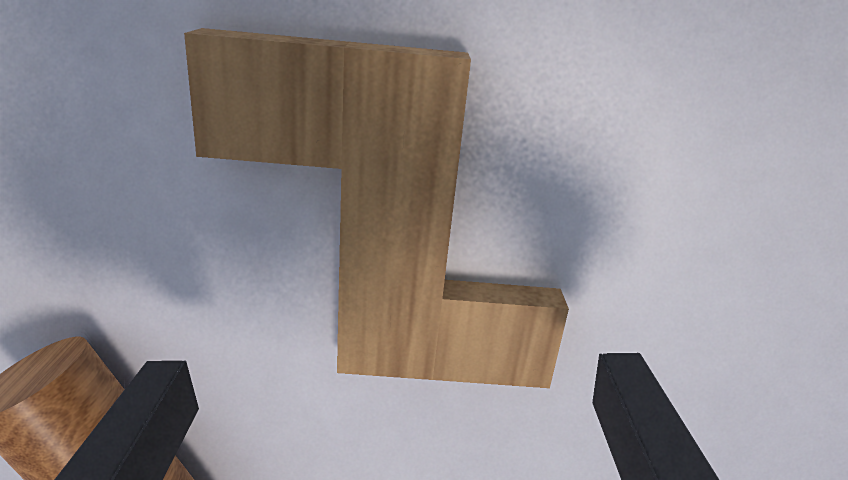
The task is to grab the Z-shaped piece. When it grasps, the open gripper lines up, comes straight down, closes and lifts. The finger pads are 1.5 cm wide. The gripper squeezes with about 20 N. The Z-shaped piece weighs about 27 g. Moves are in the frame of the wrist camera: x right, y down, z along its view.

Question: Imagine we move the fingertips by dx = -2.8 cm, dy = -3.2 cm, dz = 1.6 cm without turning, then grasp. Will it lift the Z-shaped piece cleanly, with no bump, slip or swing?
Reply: Yes
